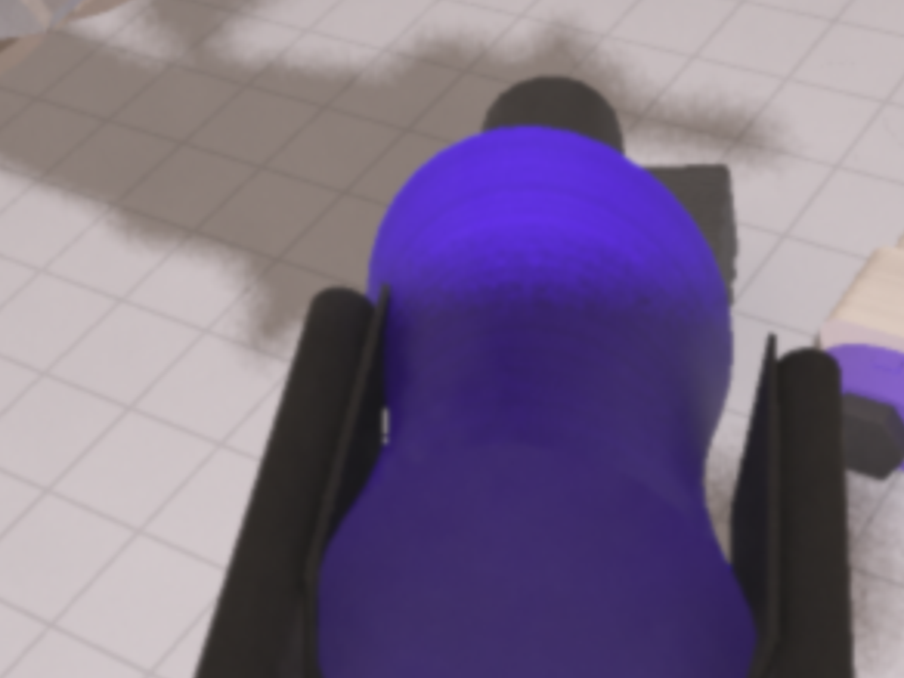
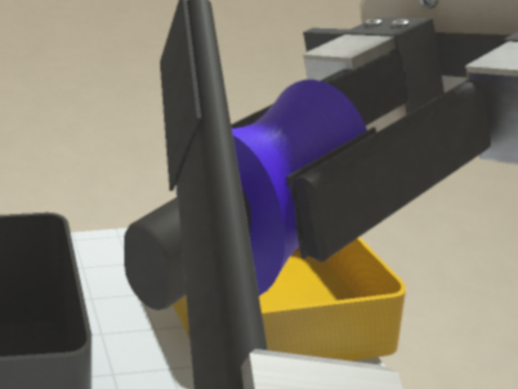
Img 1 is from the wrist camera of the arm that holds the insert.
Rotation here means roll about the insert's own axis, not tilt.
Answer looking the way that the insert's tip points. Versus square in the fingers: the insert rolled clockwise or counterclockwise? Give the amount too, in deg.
Counterclockwise, 15 degrees
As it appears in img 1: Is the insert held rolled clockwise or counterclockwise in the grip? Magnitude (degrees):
Counterclockwise, 15 degrees
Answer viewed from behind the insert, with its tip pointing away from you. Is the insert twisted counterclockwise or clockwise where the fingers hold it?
Counterclockwise
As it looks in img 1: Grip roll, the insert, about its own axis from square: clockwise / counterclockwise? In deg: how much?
Counterclockwise, 15 degrees
